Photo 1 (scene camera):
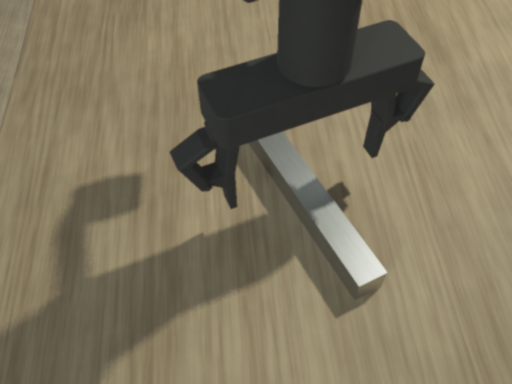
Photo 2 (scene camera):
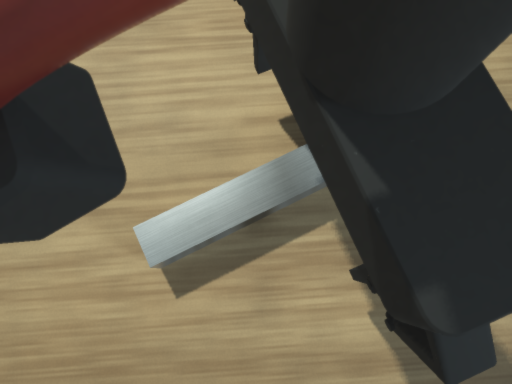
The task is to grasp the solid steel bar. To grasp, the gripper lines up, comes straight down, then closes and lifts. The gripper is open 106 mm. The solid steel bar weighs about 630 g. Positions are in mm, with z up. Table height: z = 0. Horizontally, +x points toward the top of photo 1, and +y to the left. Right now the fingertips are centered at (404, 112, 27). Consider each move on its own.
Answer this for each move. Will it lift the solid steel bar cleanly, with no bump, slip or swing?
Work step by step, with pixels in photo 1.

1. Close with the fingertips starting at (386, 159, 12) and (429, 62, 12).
Open fingertips: (237, 207) and (365, 161)
Their height above the table: 12 mm
Way in: clear.
The fingers overlap it by 9 mm from their tips.
Width at the pads: 21 mm
Once gripped, the pads press on it head-on.
Weight: about 630 g
Center of mass: (300, 188), 1 mm horizontally from the middle of where it's gripped
The pads can hold that.
Answer: Yes

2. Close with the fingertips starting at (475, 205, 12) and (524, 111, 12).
Open fingertips: (182, 119) and (295, 77)
Their height above the table: 12 mm
Way in: clear.
Between the pads: nothing. They close 7 mm to the side of it.
Answer: No

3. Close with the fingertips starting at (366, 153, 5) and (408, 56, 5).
Open fingertips: (245, 236) and (376, 189)
Their height above the table: 5 mm
Way in: clear.
The fingers overlap it by 16 mm from their tips.
Width at the pads: 22 mm
Once gripped, the pads press on it head-on.
Weight: about 630 g
Center of mass: (300, 188), 20 mm horizontally from the middle of where it's gripped
The pads can hold that.
Answer: Yes

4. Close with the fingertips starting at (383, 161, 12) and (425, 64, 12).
Open fingertips: (234, 212) and (363, 165)
Their height above the table: 12 mm
Way in: clear.
The fingers overlap it by 8 mm from their tips.
Width at the pads: 21 mm
Once gripped, the pads press on it head-on.
Weight: about 630 g
Center of mass: (300, 188), 2 mm horizontally from the middle of where it's gripped
The pads can hold that.
Answer: Yes

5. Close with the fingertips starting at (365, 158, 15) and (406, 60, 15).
Open fingertips: (238, 231) and (372, 182)
Their height above the table: 15 mm
Way in: clear.
The fingers overlap it by 6 mm from their tips.
Width at the pads: 21 mm
Once gripped, the pads press on it head-on.
Weight: about 630 g
Center of mass: (300, 188), 20 mm horizontally from the middle of where it's gripped
The pads can hold that.
Answer: Yes

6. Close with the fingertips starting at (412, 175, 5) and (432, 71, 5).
Open fingertips: (217, 185) and (352, 164)
Their height above the table: 5 mm
Way in: clear.
The fingers overlap it by 16 mm from their tips.
Width at the pads: 25 mm
Once gripped, the pads press on it about 15° from head-on.
Weight: about 630 g
Center of mass: (300, 188), 19 mm horizontally from the middle of where it's gripped
That's more twist than the pads can resist.
Answer: No
